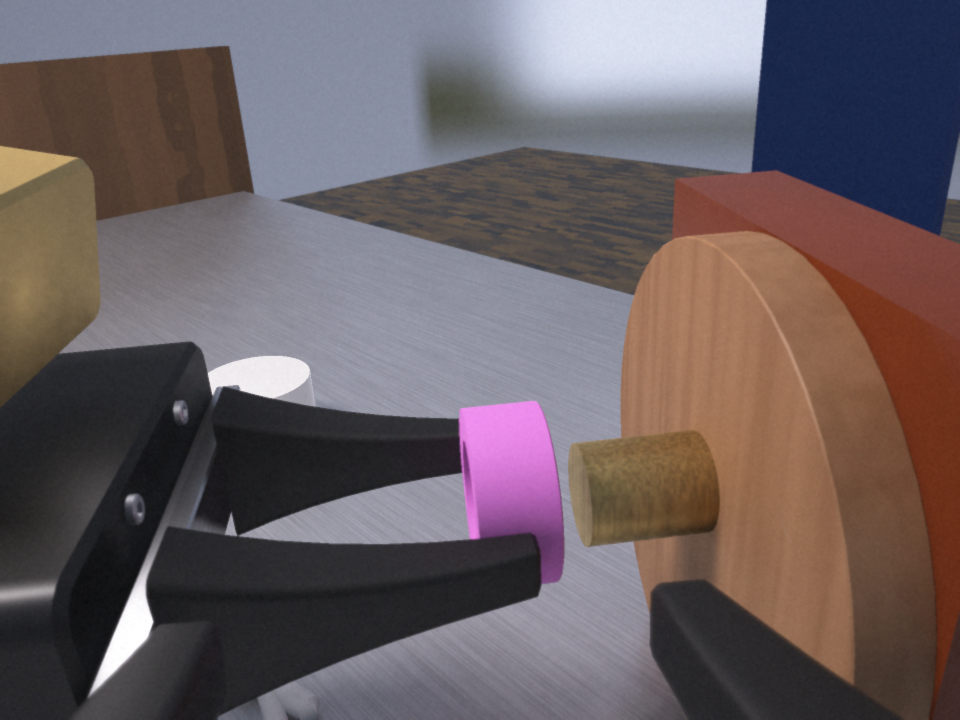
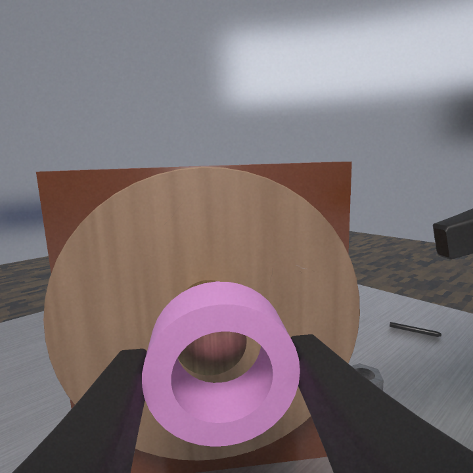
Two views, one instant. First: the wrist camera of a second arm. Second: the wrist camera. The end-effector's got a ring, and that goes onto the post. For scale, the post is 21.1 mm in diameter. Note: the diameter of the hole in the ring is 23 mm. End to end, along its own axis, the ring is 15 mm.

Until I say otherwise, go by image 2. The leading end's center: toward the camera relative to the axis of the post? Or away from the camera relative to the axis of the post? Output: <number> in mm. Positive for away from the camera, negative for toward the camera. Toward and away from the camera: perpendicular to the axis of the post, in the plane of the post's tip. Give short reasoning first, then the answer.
Image 2: leading end at (218, 344), post at (210, 342)
Image 1: leading end at (545, 489), post at (579, 494)
Let g be the gap along the axis, d the offset away from image 2's camera, and s the offset to the right in image 2
s ≈ 2.2 mm
In image 2 it looks 0.6 mm out along the axis: 0.48 g + 0.88 d - 0.02 s = 0.6
In image 1 it looks 6.6 mm out along the axis: 0.98 g + 0.1 d - 0.16 s = 6.6
Solving: g = 7.4 mm, d = -3.3 mm
Answer: -3.3
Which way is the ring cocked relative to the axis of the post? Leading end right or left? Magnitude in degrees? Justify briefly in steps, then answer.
Leading end at (218, 344)
10 mm back along its center line: (221, 365)
If it were straight, that would be at (221, 365)
The difference has a component of 0.0 px right
At about 4.18 px/mm, that's 0.0 / 4.18 = 0.0 mm
Its tail end leans asin(0.0 / 10) = 0° that way
Answer: 0°
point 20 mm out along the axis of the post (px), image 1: (482, 505)
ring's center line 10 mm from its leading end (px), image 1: (495, 495)
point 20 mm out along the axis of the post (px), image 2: (214, 385)
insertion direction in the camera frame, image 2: [-0.11, -0.20, 0.97]
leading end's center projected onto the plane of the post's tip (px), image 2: (217, 331)
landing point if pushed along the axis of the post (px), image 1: (581, 485)
